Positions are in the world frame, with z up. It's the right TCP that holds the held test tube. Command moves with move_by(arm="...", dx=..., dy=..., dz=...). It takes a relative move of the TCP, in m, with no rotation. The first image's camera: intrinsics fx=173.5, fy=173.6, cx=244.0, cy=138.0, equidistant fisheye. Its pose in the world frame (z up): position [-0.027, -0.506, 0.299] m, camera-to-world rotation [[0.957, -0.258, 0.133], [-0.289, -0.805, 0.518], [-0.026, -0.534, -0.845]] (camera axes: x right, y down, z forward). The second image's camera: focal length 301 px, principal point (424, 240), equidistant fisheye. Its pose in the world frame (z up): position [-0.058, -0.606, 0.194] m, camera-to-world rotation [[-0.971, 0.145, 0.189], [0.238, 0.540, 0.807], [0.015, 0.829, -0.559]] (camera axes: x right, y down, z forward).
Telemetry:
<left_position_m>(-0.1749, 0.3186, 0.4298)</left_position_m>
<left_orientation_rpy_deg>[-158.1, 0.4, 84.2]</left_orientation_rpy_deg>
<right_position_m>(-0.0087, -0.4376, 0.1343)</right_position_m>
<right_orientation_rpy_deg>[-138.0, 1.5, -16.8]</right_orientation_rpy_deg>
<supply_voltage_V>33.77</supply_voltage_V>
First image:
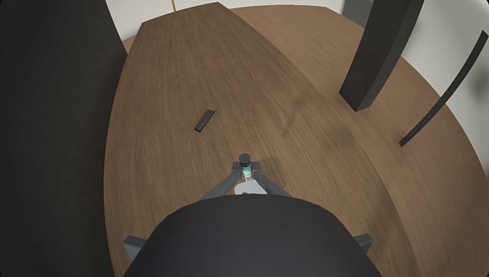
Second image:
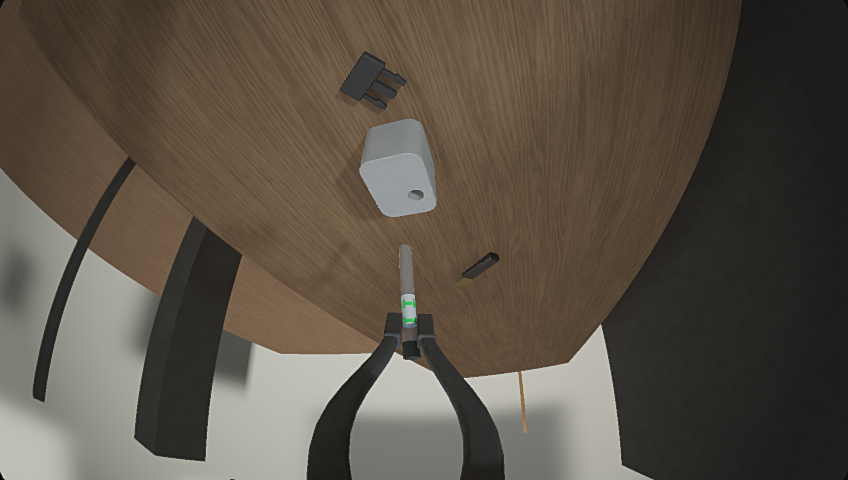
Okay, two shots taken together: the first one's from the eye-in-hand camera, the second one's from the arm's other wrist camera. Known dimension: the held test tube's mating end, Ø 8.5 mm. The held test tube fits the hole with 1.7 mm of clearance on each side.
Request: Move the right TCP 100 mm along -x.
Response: move_by(arm="right", dx=-0.1000, dy=0.0000, dz=0.0000)
